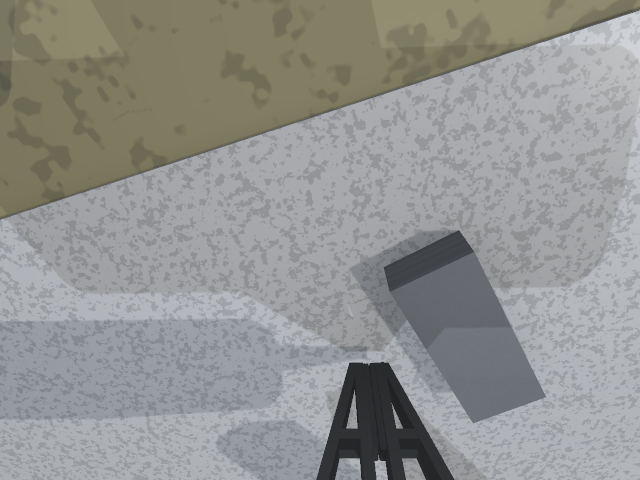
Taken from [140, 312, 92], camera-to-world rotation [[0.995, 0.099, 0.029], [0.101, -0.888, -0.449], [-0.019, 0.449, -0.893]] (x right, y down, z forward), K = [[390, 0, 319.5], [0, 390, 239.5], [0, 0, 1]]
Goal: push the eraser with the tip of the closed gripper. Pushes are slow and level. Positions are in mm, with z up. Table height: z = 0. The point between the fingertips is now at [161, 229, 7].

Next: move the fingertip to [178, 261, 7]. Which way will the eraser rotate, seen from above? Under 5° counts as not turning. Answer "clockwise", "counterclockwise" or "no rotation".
clockwise

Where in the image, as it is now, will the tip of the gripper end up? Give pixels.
[452, 283]

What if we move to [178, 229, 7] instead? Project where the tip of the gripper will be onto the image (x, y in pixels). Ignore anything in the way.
[426, 373]

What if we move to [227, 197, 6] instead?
[548, 455]
